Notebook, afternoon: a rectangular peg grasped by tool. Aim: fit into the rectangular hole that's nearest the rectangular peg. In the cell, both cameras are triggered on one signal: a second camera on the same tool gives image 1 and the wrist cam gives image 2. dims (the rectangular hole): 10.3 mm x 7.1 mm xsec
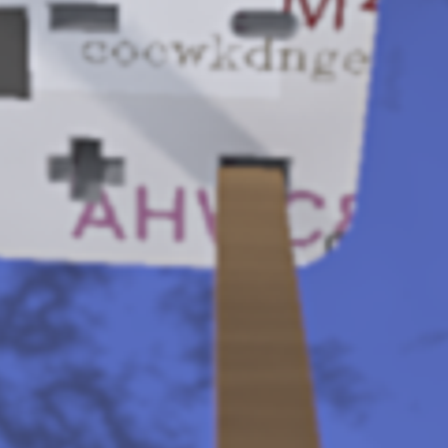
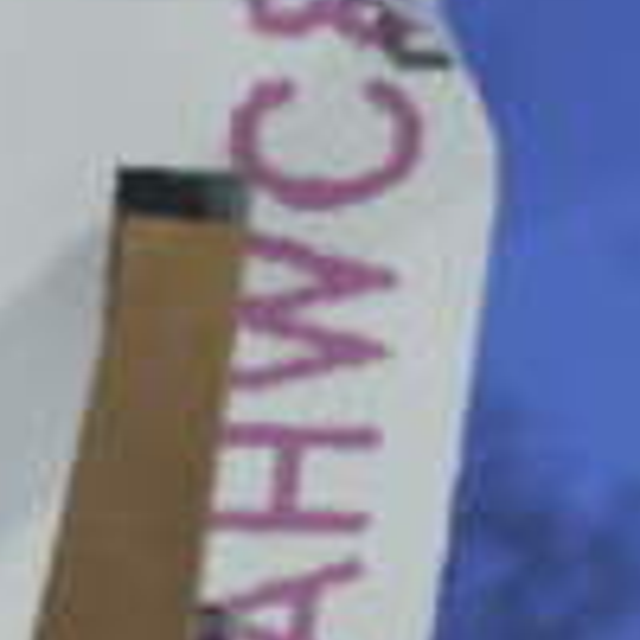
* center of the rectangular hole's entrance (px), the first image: (254, 177)
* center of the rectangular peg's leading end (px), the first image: (248, 187)
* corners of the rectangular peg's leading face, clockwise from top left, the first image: (216, 166), (281, 168), (279, 207), (215, 205)
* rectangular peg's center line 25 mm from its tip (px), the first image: (253, 268)
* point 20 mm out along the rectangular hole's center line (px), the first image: (257, 263)
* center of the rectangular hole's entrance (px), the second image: (177, 259)
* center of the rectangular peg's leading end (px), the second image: (181, 298)
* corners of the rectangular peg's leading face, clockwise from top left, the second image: (129, 212), (246, 224), (232, 382), (118, 370)
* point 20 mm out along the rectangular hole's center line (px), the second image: (221, 464)
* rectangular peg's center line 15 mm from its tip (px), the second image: (153, 449)
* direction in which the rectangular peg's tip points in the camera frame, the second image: [0.18, -0.43, 0.88]
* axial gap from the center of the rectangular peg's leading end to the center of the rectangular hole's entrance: 3 mm
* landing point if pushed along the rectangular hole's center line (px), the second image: (176, 275)
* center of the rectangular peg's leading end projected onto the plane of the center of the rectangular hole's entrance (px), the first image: (247, 177)
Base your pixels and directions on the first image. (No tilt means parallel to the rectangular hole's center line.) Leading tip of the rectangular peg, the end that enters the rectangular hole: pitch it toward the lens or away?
Toward the lens
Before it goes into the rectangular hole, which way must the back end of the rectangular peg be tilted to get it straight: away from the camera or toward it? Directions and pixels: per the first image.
The back end must be tilted 10.8° away from the camera.
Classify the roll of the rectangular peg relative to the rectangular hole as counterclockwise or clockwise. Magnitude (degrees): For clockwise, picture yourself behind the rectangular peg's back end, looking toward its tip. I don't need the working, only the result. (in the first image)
0.8° counterclockwise
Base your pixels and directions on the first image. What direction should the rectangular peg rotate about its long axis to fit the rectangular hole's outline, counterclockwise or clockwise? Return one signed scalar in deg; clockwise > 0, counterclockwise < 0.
0.8
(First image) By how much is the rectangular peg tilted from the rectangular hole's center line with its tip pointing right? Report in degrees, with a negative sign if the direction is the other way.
-0.9
